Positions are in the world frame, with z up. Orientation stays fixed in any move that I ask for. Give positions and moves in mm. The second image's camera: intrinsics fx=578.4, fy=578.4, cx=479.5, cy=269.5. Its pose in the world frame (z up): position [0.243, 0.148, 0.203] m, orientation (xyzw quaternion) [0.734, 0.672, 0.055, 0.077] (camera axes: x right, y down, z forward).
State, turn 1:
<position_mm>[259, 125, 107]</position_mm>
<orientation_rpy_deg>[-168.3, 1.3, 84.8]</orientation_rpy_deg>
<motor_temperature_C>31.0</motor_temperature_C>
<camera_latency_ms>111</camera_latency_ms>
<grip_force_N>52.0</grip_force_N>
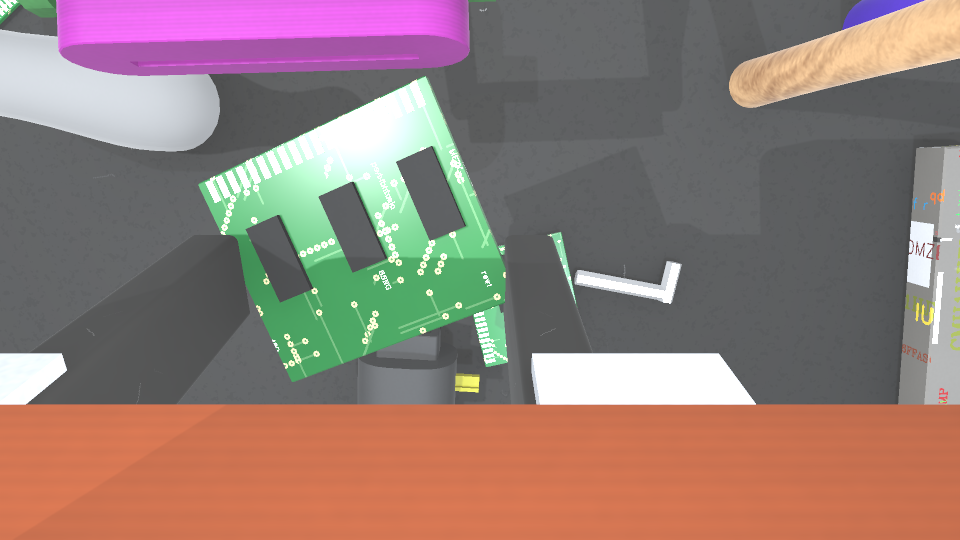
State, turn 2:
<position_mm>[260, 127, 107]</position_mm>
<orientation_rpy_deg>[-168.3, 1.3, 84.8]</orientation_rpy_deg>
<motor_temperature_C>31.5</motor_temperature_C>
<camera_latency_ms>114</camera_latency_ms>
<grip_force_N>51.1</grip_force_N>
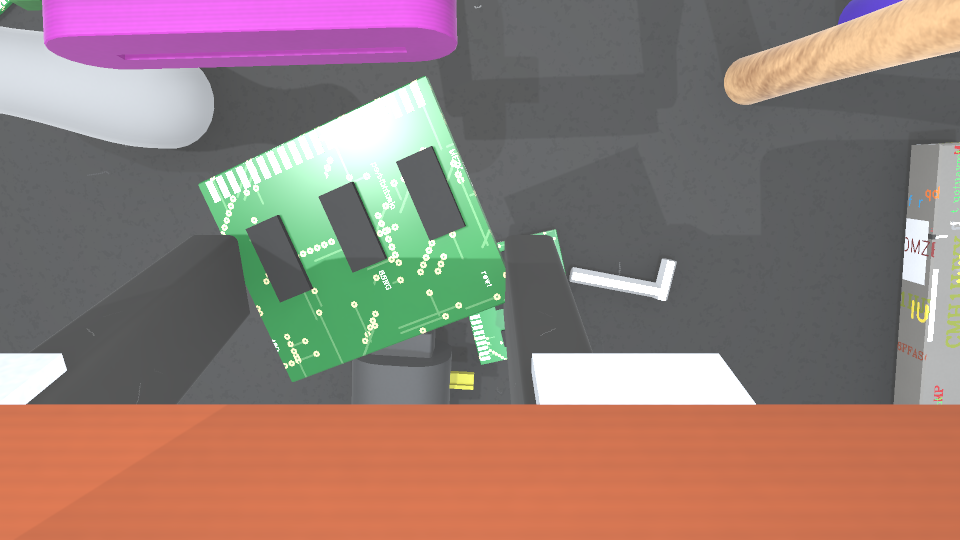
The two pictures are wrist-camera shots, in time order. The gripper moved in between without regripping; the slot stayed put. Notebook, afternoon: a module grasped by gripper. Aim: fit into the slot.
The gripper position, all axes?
[260, 127, 107]
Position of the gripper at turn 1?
[259, 125, 107]
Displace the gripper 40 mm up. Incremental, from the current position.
[0, 0, 40]
